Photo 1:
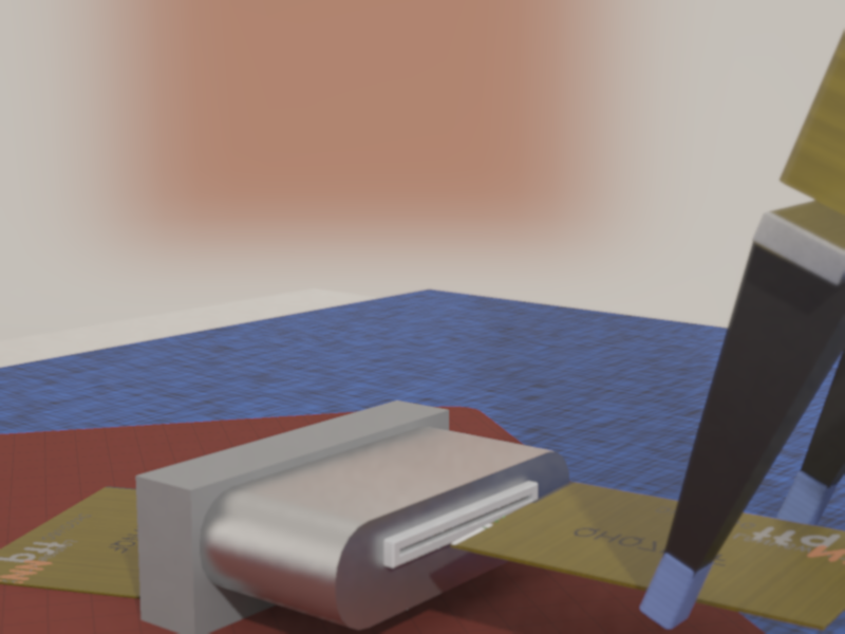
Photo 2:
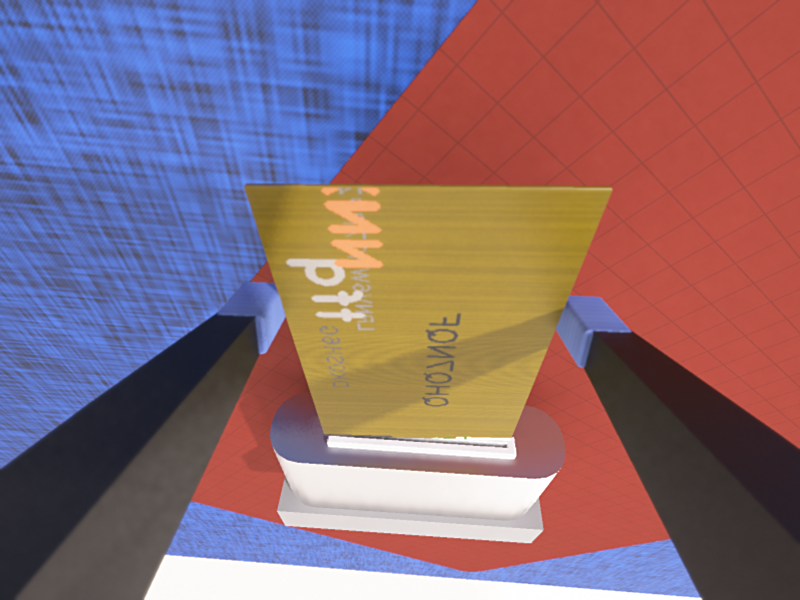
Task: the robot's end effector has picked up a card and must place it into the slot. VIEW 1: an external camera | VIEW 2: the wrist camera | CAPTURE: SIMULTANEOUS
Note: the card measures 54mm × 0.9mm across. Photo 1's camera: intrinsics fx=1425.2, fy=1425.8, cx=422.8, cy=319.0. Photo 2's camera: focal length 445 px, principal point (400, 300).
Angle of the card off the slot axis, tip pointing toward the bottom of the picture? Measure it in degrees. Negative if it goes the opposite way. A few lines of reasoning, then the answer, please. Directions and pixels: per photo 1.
Tip at (514, 512)
50 mm back along its center line: (708, 551)
If it were straight, that would be at (703, 555)
The difference has a component of 5.6 px toward the top of the picture
At about 4.62 px/mm, that's 5.6 / 4.62 = 1.2 mm
Its tail end leans asin(1.2 / 50) = 1° that way, so its tip points toward the bottom of the picture
=> 1
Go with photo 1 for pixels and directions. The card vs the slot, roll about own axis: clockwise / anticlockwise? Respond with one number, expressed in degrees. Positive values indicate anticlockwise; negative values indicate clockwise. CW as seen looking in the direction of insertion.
1
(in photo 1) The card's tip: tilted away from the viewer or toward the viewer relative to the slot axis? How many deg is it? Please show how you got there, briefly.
If it were straight, the card would be seen about 58° from end-on
It's seen about 60° from end-on
Its tail end leans 60 - 58 = 2° away from the viewer, so its tip points toward the viewer
=> toward, 2°
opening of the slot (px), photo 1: (470, 522)
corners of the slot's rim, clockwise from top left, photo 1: (403, 548), (530, 495), (530, 500), (403, 553)
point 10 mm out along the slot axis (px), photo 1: (504, 531)
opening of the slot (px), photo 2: (421, 439)
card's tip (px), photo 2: (416, 436)
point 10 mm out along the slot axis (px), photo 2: (423, 425)
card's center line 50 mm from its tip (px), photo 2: (420, 333)
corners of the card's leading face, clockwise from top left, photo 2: (329, 433), (505, 437), (505, 440), (329, 436)
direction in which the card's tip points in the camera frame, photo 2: [0.01, 0.66, 0.75]
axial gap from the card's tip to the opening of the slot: 11.4 mm
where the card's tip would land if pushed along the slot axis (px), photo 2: (414, 452)
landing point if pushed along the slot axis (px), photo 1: (475, 503)
